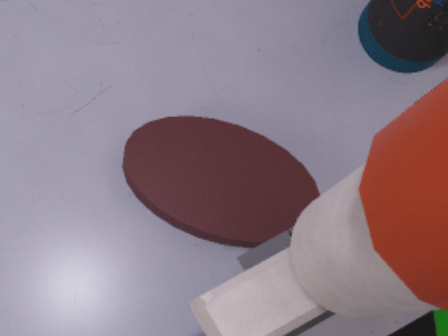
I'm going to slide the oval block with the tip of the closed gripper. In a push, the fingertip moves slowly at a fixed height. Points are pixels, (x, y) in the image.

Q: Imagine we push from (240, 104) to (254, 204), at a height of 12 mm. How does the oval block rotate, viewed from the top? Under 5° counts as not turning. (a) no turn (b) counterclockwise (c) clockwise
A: c

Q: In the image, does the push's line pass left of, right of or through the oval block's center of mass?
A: Right of it

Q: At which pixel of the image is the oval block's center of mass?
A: (218, 181)
